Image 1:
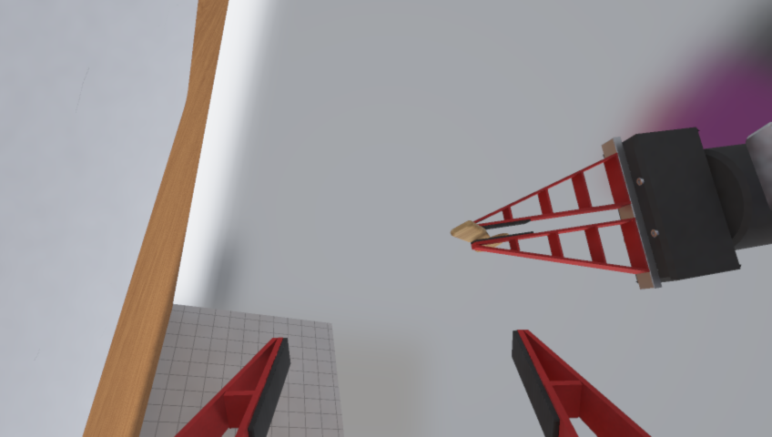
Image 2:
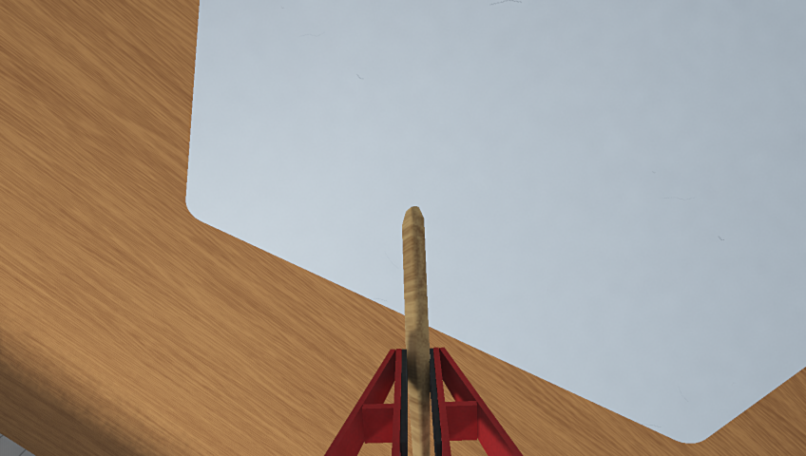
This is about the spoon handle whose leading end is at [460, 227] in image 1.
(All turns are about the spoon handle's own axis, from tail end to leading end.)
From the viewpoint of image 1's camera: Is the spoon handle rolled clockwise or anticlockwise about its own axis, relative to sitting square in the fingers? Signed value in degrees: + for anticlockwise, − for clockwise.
+16
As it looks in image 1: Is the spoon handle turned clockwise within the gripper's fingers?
No
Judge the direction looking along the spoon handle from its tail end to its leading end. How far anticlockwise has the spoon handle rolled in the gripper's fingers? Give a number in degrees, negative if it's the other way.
-16
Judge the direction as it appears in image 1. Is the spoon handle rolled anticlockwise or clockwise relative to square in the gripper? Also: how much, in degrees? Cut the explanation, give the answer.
16° anticlockwise
